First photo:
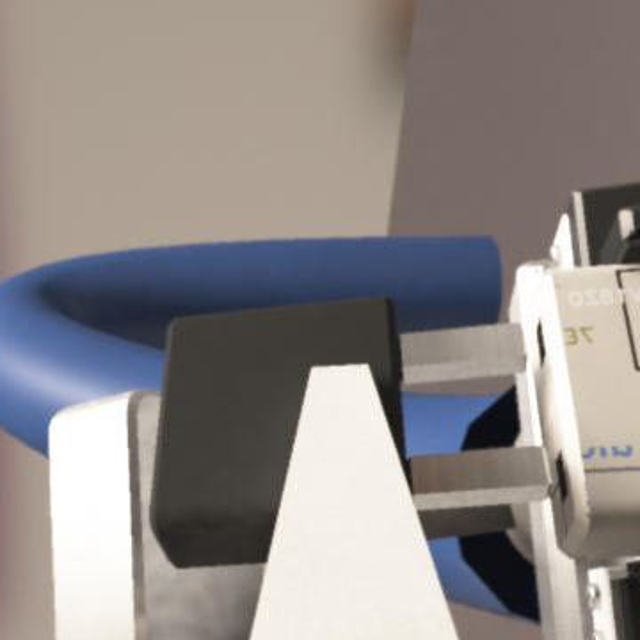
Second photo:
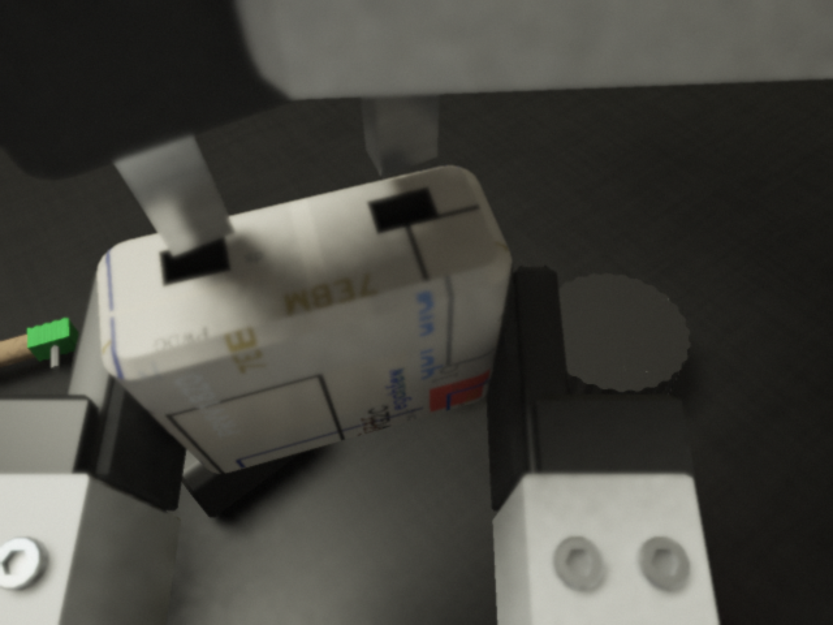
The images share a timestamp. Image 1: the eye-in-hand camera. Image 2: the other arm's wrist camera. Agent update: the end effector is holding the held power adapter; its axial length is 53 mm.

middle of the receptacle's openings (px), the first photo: (550, 407)
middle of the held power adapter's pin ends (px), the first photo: (535, 407)
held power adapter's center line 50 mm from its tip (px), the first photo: (187, 437)
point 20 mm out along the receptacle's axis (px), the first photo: (410, 415)
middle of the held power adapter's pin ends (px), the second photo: (304, 192)
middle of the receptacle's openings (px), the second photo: (300, 234)
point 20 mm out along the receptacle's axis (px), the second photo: (255, 79)
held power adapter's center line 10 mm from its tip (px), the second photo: (286, 123)
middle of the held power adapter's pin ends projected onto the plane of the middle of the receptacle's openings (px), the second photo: (308, 209)
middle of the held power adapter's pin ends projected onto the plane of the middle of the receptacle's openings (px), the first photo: (555, 405)

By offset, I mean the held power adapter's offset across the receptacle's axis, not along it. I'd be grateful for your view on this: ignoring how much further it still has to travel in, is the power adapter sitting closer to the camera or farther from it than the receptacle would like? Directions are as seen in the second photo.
farther

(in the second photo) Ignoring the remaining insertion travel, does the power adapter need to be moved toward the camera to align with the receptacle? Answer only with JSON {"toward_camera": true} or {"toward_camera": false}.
{"toward_camera": true}

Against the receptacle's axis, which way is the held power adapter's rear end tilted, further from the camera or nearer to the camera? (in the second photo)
nearer

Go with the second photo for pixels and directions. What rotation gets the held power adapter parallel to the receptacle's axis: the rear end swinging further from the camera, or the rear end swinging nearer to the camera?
further

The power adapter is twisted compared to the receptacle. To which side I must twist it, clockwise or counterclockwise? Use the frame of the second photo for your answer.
Clockwise

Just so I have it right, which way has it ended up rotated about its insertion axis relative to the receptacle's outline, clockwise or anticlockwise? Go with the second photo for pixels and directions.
Anticlockwise

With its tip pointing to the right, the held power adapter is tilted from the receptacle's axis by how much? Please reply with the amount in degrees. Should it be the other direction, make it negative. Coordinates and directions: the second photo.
0
